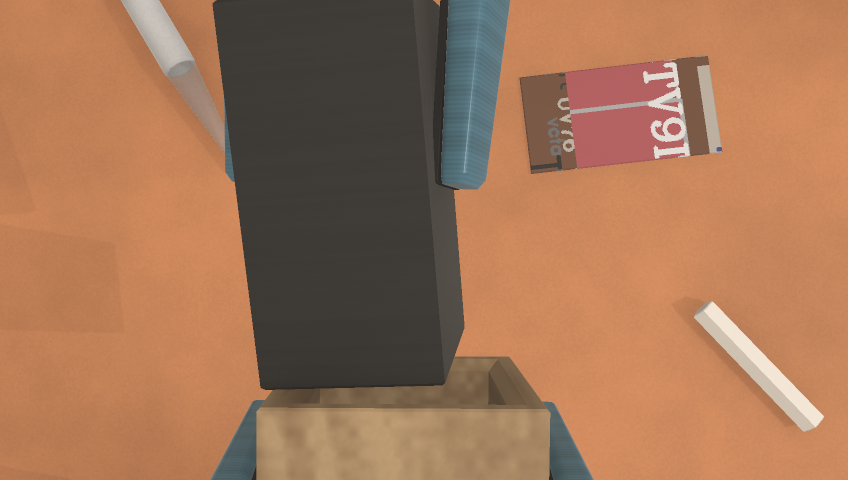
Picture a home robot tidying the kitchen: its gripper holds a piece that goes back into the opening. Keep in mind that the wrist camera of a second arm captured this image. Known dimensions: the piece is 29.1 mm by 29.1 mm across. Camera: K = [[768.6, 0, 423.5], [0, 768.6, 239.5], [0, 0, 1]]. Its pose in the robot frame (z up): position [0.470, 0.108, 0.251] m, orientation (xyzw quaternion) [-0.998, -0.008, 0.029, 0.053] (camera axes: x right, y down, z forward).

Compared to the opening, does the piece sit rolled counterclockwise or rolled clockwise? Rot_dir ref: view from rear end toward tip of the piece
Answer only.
clockwise
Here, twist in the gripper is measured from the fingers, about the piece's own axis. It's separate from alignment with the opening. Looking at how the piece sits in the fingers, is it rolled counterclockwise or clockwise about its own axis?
counterclockwise
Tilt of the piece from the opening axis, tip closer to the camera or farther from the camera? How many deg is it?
8° farther
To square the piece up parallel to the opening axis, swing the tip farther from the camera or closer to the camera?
closer
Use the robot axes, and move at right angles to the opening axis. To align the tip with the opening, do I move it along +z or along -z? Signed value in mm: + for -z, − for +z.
0
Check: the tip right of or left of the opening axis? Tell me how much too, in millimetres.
6 mm left
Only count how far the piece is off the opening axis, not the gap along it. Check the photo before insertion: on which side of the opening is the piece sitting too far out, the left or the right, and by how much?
The left, 6 mm
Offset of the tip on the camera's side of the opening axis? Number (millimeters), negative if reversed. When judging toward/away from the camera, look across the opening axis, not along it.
-1
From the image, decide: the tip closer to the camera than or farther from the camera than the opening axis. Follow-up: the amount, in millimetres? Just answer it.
1 mm farther
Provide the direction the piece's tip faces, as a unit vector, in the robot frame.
[0.09, -0.96, -0.27]
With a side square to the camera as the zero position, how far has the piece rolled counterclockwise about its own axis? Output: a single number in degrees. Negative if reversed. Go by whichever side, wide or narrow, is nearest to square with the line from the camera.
-14
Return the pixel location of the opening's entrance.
(404, 378)
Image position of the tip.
(372, 358)
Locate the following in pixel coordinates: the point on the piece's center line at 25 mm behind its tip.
(357, 213)
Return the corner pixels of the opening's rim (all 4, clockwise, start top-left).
(320, 359), (488, 360), (511, 401), (295, 400)
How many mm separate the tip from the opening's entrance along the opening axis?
3 mm
